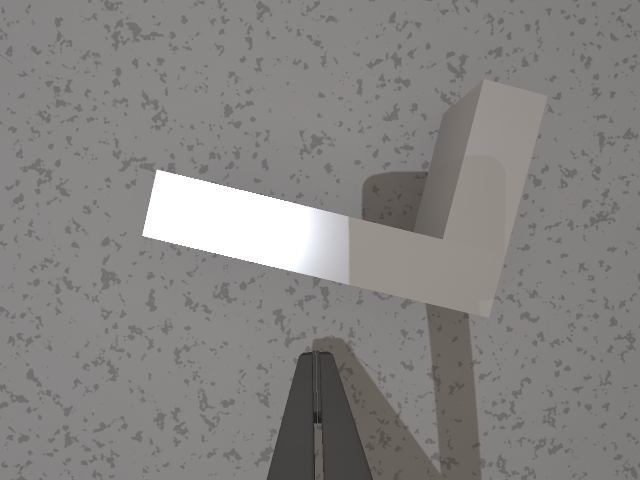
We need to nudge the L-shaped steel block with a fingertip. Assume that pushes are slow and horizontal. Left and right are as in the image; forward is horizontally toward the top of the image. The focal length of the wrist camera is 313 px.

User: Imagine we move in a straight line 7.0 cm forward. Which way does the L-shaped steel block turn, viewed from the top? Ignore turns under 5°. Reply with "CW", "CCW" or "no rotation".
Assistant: CW
